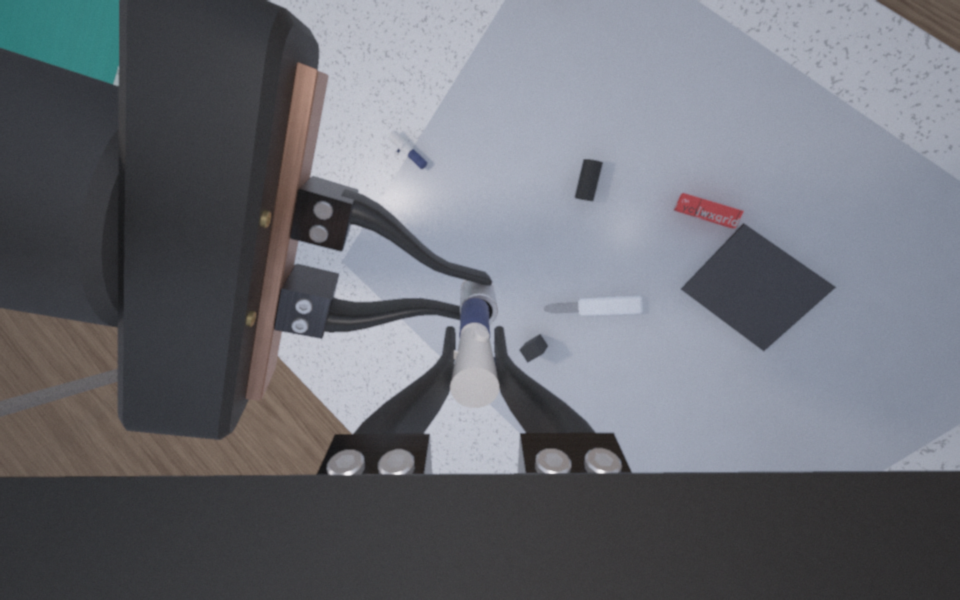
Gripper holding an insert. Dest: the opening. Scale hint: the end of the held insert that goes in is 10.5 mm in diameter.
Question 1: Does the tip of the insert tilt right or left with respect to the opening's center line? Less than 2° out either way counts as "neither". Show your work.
Tip at x=474, y=309
30 mm back along its center line: x=474, y=350
If it were straight, that would be at x=476, y=349
The difference has a component of 2.2 px left
At about 3.2 px/mm, that's 2.2 / 3.2 = 0.7 mm
Its rear end leans asin(0.7 / 30) = 1° that way, so its tip points right
Final answer: neither

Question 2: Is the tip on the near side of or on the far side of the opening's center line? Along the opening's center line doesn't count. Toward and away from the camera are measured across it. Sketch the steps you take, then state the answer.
Tip at x=474, y=309, opening at x=479, y=311
Gap along the axis ≈ 0.3 mm
Pushed straight in, it lands at x=474, y=309
Its miss has a component of 2.5 px to the near side
Scale that way ≈ 2.37 px/mm
Offset = 2.5 / 2.37 = 1.1 mm
Final answer: near side

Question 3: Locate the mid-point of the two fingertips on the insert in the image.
x=474, y=336

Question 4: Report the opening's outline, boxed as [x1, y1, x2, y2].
[464, 298, 493, 324]

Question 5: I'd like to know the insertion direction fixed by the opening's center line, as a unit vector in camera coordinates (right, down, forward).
[-0.03, -0.40, 0.92]

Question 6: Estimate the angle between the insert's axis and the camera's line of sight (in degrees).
25

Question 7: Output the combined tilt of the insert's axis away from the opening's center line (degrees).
1
